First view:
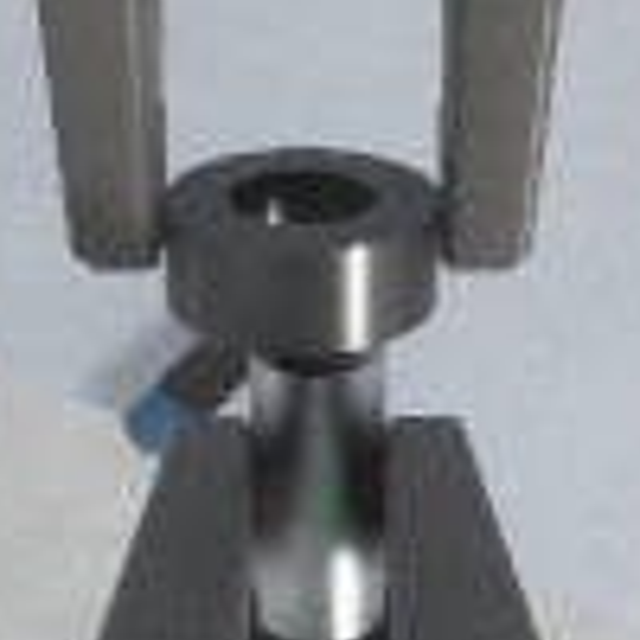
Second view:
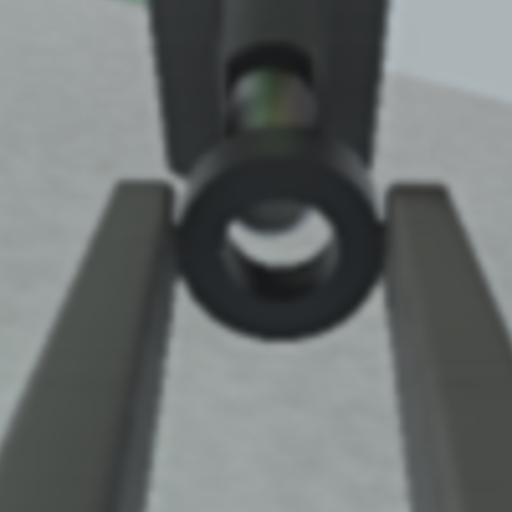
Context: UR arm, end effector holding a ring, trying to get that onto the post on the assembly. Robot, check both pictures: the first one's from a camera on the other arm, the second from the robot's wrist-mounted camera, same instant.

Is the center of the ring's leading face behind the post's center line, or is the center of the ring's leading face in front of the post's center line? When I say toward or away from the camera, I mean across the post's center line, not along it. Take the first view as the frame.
behind
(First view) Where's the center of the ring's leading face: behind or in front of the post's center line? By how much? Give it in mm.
1.1 mm behind
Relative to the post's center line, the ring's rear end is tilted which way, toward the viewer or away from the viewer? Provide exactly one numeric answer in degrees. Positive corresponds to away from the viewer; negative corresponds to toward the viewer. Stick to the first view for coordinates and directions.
0
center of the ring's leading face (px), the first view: [302, 295]
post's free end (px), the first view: [318, 334]
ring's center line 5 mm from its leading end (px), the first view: [301, 238]
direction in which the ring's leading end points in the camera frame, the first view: [0.00, 0.89, 0.47]
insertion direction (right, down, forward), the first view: [0.00, 0.89, 0.47]
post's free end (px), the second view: [268, 196]
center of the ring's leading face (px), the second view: [280, 216]
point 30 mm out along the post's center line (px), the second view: [265, 331]
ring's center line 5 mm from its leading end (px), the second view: [280, 236]
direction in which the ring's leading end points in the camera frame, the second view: [0.02, -0.39, 0.92]
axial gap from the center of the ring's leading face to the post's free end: 2.9 mm
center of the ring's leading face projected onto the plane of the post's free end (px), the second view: [280, 205]
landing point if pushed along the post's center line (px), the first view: [302, 328]
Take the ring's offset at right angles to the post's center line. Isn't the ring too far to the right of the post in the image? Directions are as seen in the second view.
Yes
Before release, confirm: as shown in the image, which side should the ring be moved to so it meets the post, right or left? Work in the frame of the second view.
Left
